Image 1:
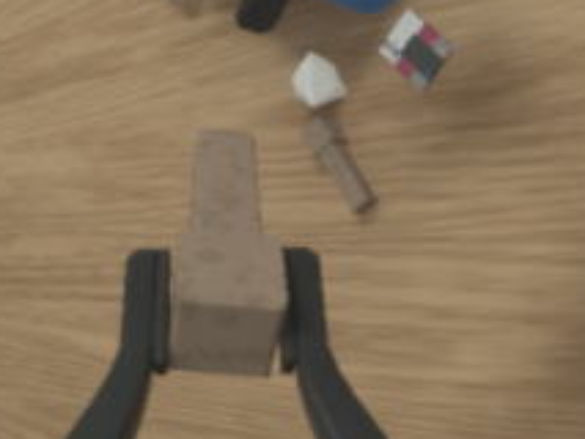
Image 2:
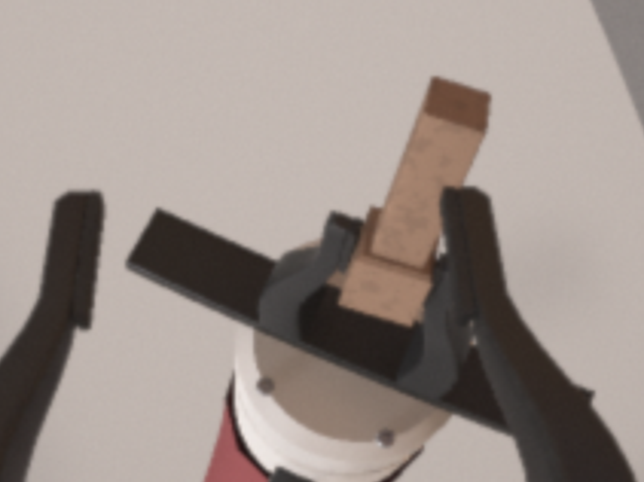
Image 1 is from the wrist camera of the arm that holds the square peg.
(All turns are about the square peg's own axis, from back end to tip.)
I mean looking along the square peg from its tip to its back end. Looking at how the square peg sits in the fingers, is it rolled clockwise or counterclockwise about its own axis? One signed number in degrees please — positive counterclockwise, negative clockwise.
7.7

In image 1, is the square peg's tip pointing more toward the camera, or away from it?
away

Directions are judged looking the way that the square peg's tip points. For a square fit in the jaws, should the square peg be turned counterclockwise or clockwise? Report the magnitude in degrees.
counterclockwise, 7.7°
